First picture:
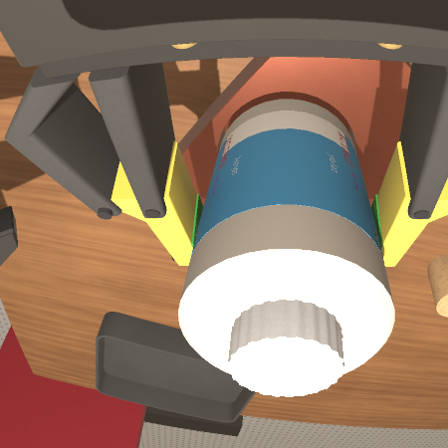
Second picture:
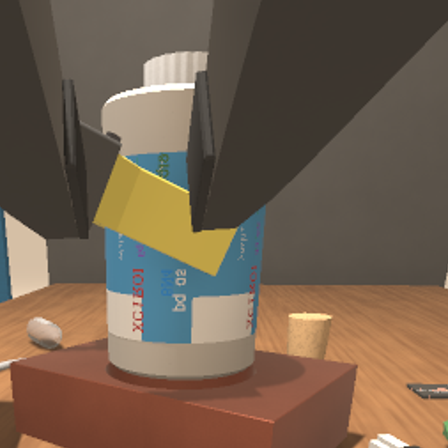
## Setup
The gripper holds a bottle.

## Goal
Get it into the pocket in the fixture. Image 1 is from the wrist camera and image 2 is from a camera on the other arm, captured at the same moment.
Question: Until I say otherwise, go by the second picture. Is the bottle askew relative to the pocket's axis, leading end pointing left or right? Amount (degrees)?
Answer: 0 degrees
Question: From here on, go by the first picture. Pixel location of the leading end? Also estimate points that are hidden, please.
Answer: (287, 160)
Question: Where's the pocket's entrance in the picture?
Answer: (287, 156)
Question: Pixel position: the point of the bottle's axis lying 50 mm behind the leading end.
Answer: (287, 227)
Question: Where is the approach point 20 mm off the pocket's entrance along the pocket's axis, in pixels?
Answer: (287, 179)
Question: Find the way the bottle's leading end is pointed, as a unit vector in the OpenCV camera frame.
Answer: [0.02, -0.69, 0.72]
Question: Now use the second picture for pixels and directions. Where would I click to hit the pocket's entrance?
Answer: (179, 367)
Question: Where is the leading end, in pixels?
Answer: (180, 361)
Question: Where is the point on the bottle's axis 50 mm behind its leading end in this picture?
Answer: (183, 241)
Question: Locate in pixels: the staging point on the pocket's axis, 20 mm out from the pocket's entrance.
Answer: (180, 322)
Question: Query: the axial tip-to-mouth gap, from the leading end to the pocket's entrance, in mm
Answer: 3.0 mm
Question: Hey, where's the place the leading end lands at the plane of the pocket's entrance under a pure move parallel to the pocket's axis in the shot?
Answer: (180, 367)
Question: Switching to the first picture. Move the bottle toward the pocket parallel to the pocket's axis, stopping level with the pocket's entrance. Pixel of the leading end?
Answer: (287, 157)
